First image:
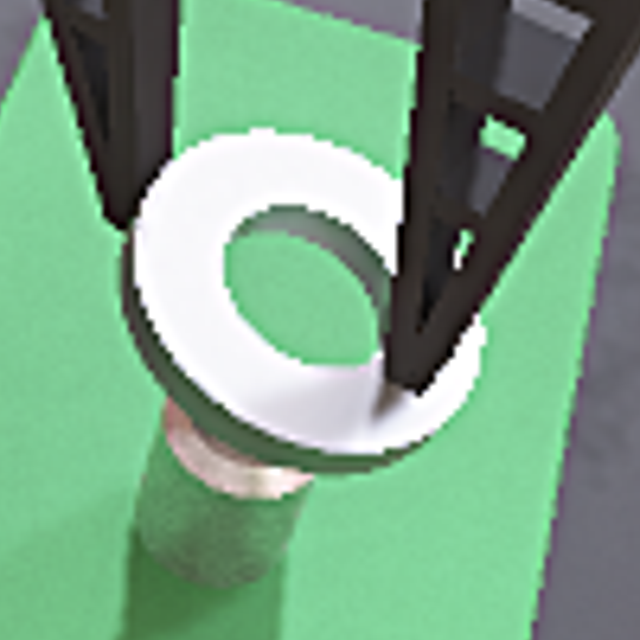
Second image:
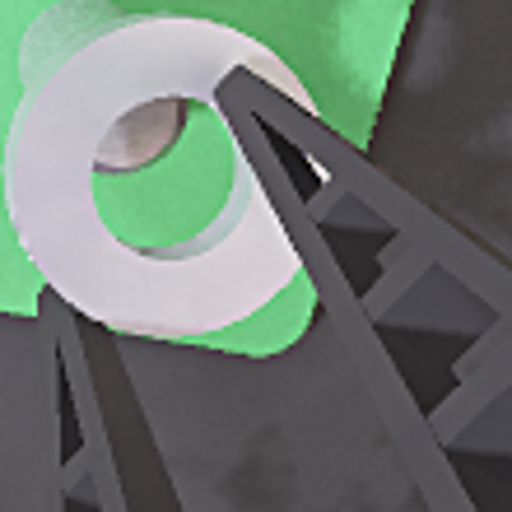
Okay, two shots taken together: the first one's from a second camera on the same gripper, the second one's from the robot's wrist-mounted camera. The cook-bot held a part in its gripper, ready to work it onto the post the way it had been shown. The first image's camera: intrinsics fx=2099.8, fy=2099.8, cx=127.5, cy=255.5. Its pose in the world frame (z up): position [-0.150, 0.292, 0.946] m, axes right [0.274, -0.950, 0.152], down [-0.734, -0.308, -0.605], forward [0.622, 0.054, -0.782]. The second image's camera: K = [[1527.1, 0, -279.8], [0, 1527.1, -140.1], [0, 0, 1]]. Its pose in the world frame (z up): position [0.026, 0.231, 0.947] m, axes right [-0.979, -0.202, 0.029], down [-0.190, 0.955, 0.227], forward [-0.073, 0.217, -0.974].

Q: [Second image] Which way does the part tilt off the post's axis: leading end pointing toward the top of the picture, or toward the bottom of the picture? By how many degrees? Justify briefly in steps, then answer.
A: Leading end at (156, 167)
10 mm back along its center line: (192, 192)
If it were straight, that would be at (188, 211)
The difference has a component of 17.9 px toward the top of the picture
At about 9.6 px/mm, that's 17.9 / 9.6 = 1.9 mm
Its rear end leans asin(1.9 / 10) = 11° that way, so its leading end points toward the bottom of the picture
Answer: 11 deg down
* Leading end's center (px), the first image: (291, 312)
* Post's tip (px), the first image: (250, 411)
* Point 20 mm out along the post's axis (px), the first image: (297, 282)
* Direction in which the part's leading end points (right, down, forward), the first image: [-0.33, 0.54, 0.77]
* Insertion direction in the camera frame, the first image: [-0.15, 0.61, 0.78]
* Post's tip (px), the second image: (124, 117)
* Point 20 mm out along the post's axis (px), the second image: (182, 196)
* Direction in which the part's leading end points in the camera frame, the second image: [-0.06, -0.04, 1.00]
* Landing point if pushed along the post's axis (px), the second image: (116, 112)
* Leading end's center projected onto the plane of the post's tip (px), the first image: (257, 404)
